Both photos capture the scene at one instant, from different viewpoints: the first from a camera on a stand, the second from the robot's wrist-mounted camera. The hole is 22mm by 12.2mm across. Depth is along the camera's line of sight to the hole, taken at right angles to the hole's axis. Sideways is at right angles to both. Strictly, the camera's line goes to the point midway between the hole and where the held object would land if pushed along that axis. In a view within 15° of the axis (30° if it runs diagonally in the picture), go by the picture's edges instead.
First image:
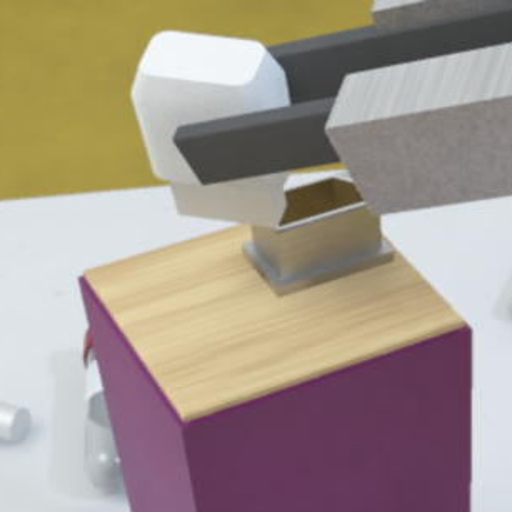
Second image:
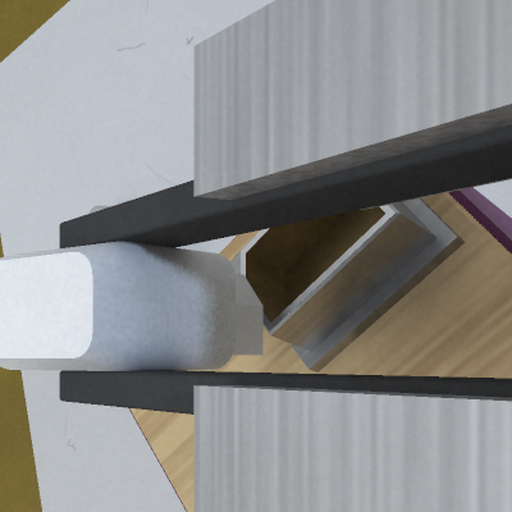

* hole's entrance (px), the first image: [313, 199]
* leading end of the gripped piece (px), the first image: [236, 202]
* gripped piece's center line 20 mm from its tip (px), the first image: [218, 127]
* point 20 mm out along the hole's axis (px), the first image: [306, 114]
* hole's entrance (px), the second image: [303, 242]
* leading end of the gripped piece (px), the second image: [202, 316]
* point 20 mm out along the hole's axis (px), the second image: [225, 200]
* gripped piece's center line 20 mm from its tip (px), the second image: [114, 312]
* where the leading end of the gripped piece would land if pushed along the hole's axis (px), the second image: [219, 322]
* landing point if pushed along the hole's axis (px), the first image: [238, 220]
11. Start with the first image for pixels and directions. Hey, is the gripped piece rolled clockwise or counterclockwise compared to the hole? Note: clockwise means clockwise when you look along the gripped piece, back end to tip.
clockwise
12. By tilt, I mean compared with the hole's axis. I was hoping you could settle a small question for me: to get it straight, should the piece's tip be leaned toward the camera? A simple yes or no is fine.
Yes
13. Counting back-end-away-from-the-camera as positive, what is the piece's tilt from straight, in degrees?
-10.5 degrees
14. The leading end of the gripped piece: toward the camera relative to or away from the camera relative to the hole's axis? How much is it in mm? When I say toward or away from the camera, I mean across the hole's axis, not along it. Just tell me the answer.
toward, 6 mm
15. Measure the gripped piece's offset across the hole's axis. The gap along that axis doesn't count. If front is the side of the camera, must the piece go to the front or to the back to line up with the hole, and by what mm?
To the back, 6 mm.
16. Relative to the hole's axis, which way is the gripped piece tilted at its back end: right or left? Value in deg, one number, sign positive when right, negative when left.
-4.2
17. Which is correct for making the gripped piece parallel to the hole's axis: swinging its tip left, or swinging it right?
left
